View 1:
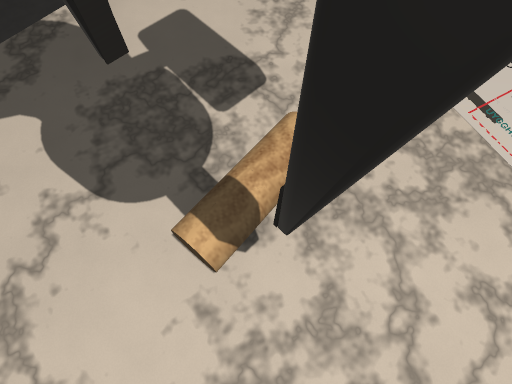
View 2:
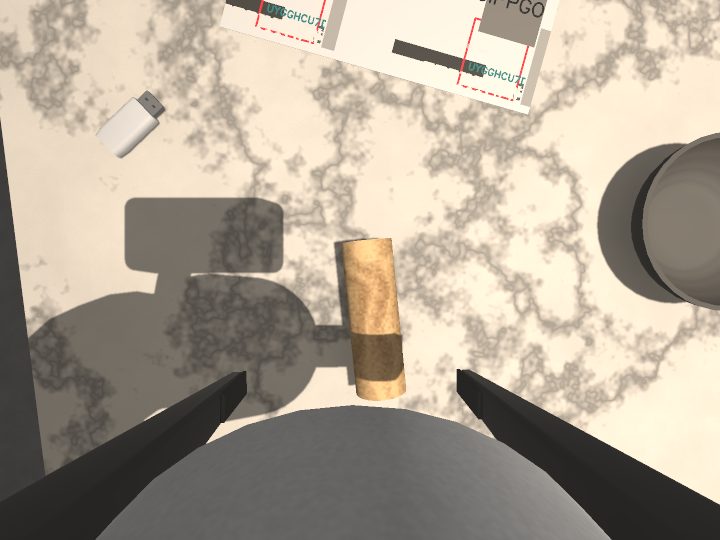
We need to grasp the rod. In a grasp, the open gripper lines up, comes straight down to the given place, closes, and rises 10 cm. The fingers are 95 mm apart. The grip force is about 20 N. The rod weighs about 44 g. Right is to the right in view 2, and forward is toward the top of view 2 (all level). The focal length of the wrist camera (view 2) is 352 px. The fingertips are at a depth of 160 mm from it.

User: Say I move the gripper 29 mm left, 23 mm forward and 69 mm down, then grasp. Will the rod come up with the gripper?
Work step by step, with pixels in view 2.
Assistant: Open fingertips: (233, 310) and (380, 309)
Their height above the table: 7 mm
Way in: a finger hits the rod at (384, 323).
Answer: No

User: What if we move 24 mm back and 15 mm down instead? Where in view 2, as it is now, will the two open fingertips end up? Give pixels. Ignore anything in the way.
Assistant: (256, 419) and (447, 417)

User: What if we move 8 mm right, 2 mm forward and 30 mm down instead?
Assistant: (277, 358) and (453, 356)

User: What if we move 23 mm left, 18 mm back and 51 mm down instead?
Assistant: (234, 382) and (393, 381)

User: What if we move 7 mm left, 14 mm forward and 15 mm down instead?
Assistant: (240, 344) and (433, 342)

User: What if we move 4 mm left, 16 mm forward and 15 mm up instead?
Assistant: (226, 356) and (458, 354)

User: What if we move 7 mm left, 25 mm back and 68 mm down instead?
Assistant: (268, 384) and (414, 382)

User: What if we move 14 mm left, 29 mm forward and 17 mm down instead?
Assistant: (227, 312) and (418, 310)

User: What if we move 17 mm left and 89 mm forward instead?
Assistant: (206, 182) and (420, 183)
